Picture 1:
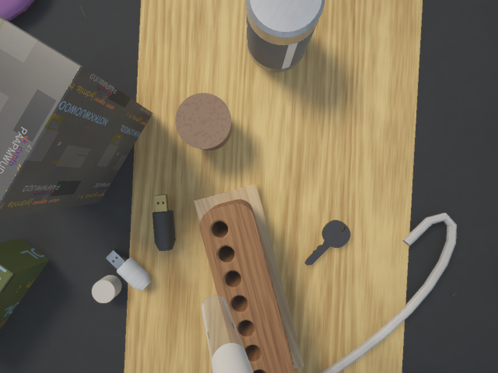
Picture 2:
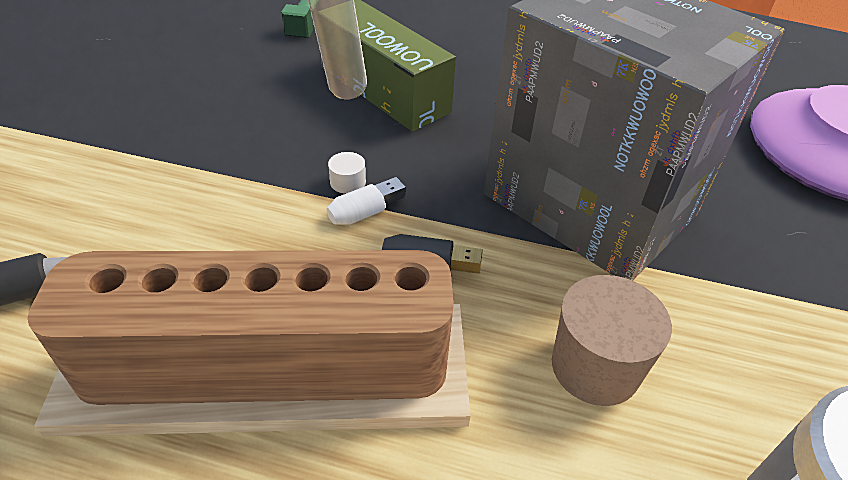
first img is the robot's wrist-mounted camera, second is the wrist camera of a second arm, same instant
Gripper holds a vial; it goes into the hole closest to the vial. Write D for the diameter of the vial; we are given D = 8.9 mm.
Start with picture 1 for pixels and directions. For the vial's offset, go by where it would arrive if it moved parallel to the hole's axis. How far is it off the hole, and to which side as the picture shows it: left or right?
1.2 mm to the right
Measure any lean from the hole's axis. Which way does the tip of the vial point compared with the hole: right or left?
Left
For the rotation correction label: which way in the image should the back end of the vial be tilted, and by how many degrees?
Left, 14°
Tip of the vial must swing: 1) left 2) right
2
